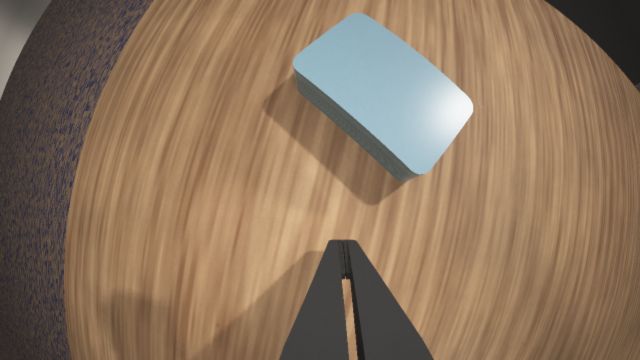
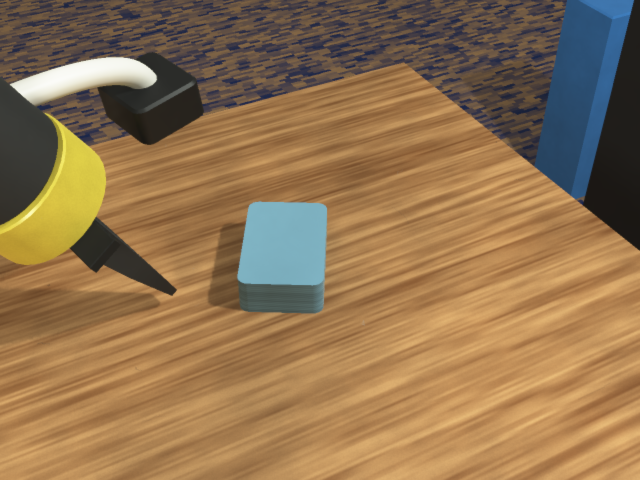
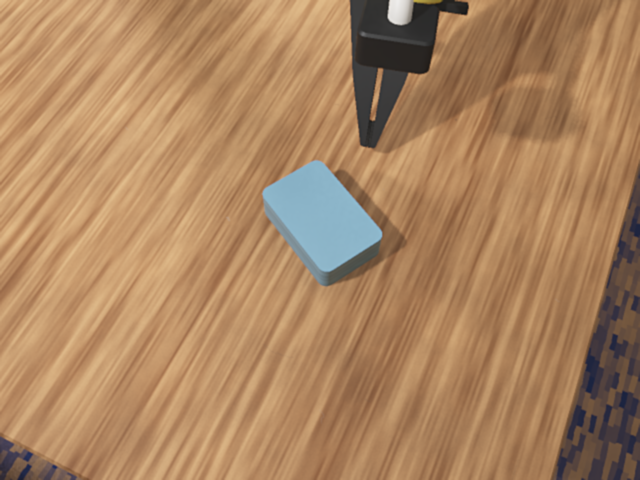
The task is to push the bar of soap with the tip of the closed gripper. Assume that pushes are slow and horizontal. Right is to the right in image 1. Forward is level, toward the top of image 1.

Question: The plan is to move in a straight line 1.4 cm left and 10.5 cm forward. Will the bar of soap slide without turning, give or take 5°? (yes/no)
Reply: no
